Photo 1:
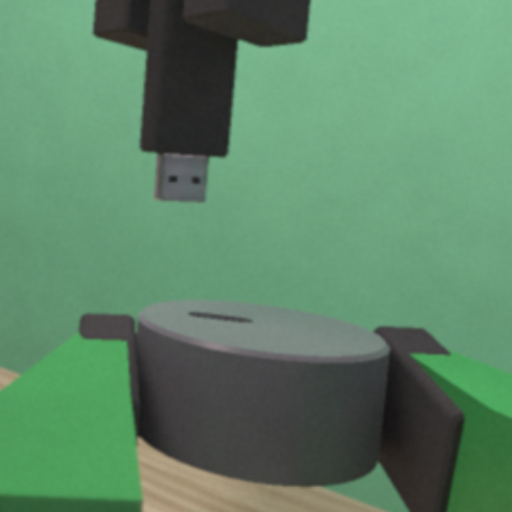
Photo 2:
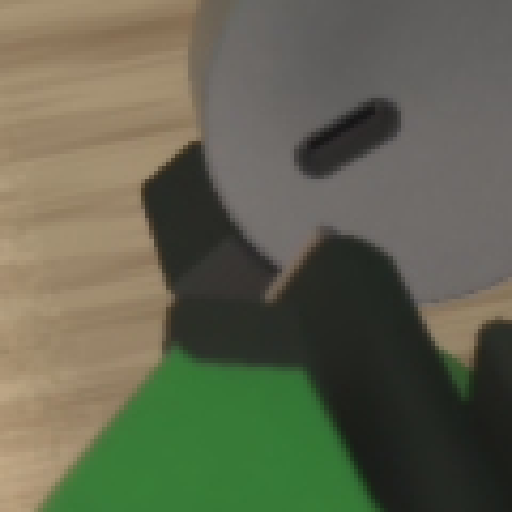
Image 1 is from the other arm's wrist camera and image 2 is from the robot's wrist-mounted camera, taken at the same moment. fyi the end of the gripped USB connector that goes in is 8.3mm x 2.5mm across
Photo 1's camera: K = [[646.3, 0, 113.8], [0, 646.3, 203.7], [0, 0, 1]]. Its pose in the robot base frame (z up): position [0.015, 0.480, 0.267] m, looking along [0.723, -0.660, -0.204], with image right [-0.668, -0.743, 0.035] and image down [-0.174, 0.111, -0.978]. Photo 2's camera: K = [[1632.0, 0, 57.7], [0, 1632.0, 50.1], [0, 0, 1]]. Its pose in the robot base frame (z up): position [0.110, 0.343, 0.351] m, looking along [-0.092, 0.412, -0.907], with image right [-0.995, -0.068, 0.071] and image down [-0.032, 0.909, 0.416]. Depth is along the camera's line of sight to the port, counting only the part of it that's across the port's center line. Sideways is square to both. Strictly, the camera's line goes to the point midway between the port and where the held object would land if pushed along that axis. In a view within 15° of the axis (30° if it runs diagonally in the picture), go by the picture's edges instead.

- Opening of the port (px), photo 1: [219, 317]
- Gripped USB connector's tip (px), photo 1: [179, 200]
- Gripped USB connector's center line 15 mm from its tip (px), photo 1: [187, 101]
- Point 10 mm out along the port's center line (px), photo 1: [225, 251]
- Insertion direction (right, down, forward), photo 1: [-0.09, 1.00, 0.03]
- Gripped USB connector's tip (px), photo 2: [301, 268]
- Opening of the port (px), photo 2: [347, 138]
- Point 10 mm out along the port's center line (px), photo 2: [367, 179]
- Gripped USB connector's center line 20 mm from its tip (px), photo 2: [353, 410]
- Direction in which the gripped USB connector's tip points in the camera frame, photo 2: [-0.03, -0.33, 0.94]
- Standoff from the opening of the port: 17 mm
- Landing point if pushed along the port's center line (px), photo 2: [275, 189]
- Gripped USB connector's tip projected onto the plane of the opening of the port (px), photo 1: [169, 312]
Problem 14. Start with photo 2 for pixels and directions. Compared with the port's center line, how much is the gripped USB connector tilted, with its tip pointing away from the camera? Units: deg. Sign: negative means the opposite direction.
-4.2
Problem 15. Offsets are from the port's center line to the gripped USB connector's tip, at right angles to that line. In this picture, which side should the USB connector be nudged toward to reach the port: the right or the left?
It should be nudged toward the right.
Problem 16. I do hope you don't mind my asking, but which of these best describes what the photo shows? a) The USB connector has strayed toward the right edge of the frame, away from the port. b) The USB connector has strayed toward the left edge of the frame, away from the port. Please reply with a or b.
b
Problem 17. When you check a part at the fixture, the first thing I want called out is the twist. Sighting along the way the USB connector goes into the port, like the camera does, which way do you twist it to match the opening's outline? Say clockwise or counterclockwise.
clockwise
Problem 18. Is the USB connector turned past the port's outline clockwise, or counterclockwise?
counterclockwise
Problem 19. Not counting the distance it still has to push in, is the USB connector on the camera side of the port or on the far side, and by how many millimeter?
On the far side, 2 mm.
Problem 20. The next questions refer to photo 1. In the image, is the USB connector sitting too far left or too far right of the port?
Left
